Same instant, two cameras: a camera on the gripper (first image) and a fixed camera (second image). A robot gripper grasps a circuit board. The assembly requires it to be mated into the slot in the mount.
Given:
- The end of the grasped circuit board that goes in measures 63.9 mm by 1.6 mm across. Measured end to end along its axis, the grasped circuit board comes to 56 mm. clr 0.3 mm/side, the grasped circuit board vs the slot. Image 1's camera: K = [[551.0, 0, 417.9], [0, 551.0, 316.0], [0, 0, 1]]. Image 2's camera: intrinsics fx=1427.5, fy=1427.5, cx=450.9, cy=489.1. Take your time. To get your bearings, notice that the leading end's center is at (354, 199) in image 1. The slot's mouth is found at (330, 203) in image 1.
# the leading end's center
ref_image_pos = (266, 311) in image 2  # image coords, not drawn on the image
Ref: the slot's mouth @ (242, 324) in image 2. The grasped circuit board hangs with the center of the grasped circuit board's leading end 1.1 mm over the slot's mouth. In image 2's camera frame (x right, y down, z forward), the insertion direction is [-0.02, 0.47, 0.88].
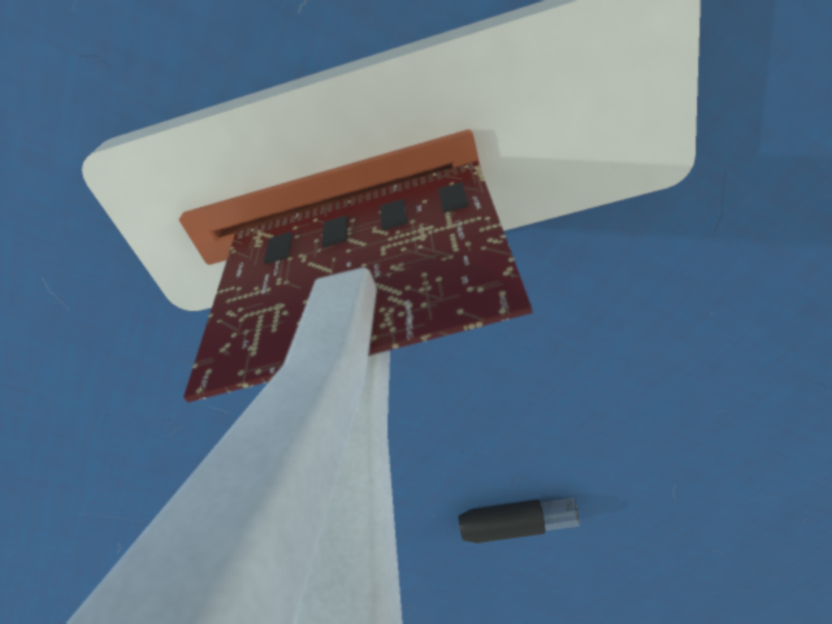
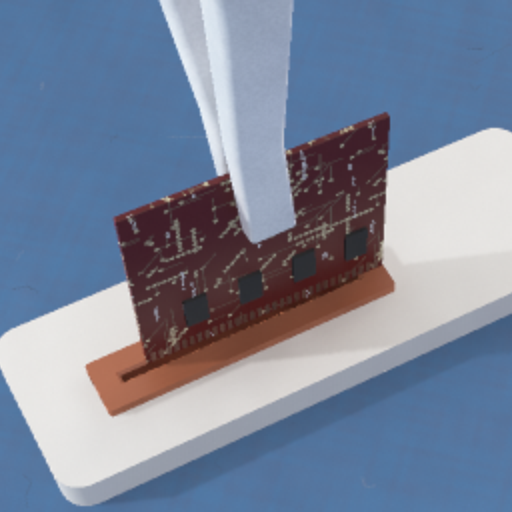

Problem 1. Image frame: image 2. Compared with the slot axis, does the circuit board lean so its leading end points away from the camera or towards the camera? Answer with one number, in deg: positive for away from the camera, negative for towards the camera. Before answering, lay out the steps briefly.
Leading end at (266, 311)
20 mm back along its center line: (262, 264)
If it were straight, that would be at (258, 261)
The difference has a component of 3.1 px towards the camera
At about 3.44 px/mm, that's 3.1 / 3.44 = 0.9 mm
Its back end leans asin(0.9 / 20) = 3° that way, so its leading end points away from the camera
=> 3
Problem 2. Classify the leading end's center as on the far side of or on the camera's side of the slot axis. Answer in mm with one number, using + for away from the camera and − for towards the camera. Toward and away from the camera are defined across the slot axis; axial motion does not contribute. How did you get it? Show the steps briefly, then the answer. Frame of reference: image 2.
Image 2: leading end at (266, 311), slot at (242, 324)
Image 1: leading end at (354, 199), slot at (330, 203)
Let g be the gap along the axis, d the offset away from image 2's camera, and s the offset to the right in image 2
s ≈ 6.2 mm
In image 2 it looks 2.1 mm out along the axis: 0.58 g + 0.82 d - 0.01 s = 2.1
In image 1 it looks -2.3 mm out along the axis: 0.46 g - 0.86 d - 0.21 s = -2.3
Solving: g = 1.2 mm, d = 1.8 mm
=> 1.8
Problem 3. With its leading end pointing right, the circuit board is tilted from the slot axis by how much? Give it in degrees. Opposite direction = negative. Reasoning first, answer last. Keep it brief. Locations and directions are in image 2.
Leading end at (266, 311)
20 mm back along its center line: (262, 264)
If it were straight, that would be at (258, 261)
The difference has a component of 3.9 px right
At about 4.3 px/mm, that's 3.9 / 4.3 = 0.9 mm
Its back end leans asin(0.9 / 20) = 3° that way, so its leading end points left
=> -3
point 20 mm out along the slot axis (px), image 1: (322, 244)
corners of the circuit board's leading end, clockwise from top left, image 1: (239, 230), (472, 161), (474, 167), (242, 235)
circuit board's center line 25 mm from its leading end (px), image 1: (353, 256)
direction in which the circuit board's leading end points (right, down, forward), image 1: [-0.08, -0.65, 0.75]
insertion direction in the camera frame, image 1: [-0.04, -0.62, 0.79]
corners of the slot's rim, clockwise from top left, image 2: (122, 373), (354, 270), (358, 277), (125, 379)
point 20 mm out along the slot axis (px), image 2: (233, 274)
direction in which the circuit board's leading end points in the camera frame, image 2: [-0.07, 0.44, 0.90]
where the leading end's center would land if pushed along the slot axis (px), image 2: (266, 314)
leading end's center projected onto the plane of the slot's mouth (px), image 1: (354, 197)
